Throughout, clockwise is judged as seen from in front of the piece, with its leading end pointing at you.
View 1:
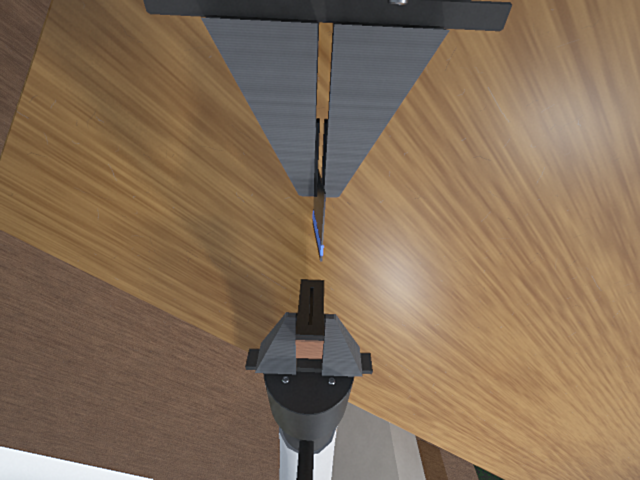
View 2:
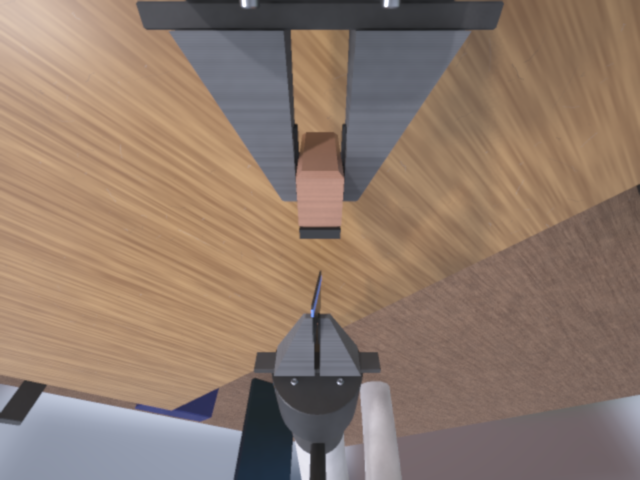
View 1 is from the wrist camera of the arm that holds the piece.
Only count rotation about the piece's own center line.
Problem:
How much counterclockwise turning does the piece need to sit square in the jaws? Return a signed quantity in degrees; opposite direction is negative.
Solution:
10
